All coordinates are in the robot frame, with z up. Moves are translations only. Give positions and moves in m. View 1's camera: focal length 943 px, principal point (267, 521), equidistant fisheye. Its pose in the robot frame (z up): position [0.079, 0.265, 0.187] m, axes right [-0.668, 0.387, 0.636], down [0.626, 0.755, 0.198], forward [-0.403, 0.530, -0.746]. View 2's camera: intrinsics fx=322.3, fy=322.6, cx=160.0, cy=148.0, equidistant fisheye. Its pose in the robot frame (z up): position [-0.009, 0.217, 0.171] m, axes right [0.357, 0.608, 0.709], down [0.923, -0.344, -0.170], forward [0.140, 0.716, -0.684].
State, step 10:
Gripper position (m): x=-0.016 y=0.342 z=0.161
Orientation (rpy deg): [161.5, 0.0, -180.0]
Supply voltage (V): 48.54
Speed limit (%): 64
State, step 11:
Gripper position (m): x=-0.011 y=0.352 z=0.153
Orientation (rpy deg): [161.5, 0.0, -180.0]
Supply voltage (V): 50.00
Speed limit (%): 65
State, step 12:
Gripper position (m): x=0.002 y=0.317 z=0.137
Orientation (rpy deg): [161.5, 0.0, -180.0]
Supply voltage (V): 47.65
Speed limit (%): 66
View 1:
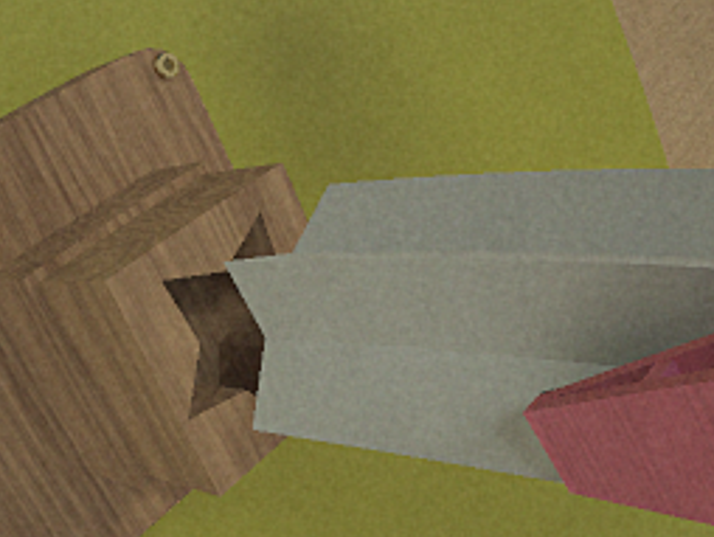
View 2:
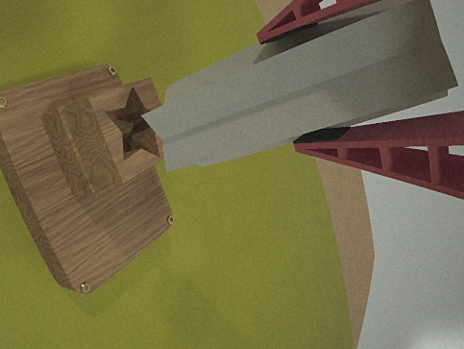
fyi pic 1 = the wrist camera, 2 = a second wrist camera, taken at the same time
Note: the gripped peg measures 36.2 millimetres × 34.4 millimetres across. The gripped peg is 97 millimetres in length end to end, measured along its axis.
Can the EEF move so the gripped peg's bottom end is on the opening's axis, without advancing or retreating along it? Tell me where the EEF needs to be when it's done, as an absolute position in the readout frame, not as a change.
x=-0.005 y=0.324 z=0.137

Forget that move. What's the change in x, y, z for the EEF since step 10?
x=0.018 y=-0.025 z=-0.024
